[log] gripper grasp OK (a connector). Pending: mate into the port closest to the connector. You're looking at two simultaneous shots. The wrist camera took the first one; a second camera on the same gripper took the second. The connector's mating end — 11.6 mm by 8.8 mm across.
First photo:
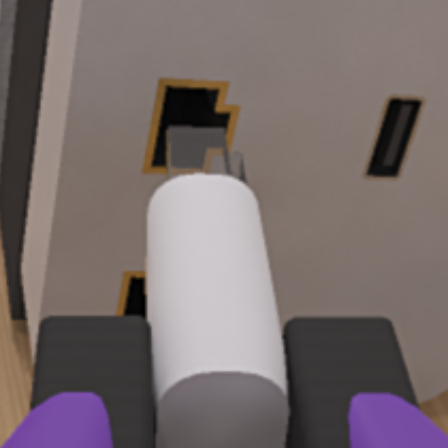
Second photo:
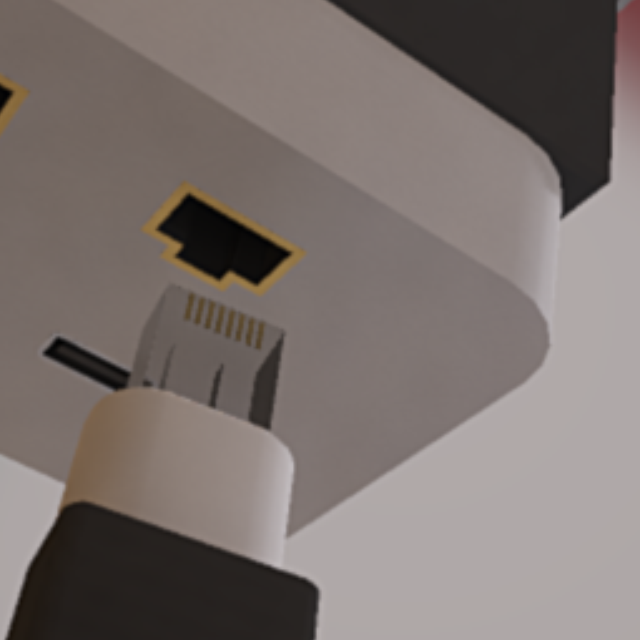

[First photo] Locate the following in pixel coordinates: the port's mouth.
[184, 128]
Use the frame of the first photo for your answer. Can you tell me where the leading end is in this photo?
[194, 168]
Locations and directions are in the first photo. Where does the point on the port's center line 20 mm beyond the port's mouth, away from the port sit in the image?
[220, 217]
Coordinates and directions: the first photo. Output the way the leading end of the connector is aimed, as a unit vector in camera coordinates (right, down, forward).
[-0.03, -0.54, 0.84]
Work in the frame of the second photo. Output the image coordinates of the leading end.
[214, 327]
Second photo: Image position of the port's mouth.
[224, 241]
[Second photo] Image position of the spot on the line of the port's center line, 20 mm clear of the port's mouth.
[174, 401]
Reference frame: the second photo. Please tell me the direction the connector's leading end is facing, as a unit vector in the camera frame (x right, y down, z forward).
[0.03, -0.66, 0.75]
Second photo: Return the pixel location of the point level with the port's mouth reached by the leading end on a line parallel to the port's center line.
[240, 238]
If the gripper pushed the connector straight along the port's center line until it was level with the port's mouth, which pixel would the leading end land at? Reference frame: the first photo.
[175, 120]
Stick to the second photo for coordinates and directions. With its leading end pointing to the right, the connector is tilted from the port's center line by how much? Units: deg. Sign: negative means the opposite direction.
-3.2
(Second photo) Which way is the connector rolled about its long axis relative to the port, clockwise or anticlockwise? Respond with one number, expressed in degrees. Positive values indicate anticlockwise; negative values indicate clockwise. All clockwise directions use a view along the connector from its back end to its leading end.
7.8
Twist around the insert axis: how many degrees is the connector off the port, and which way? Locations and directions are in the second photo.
7.8°, counterclockwise
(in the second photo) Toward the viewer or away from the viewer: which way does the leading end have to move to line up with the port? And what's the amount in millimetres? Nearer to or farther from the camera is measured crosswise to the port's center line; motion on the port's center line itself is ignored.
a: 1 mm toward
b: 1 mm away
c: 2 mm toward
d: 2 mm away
b
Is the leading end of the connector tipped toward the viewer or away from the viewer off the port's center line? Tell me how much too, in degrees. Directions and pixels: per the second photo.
away, 9.0 degrees
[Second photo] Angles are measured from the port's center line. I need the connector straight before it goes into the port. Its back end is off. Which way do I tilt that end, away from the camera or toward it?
Away from the camera.
